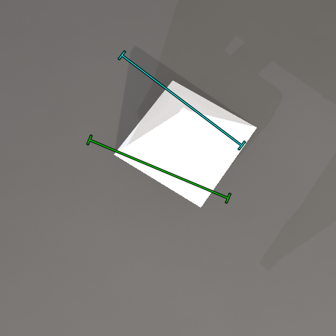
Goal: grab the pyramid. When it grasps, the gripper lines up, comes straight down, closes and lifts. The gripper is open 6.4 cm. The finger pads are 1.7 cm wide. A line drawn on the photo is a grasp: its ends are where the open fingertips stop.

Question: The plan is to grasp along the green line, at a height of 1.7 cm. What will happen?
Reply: The fingers miss it, and close on air.
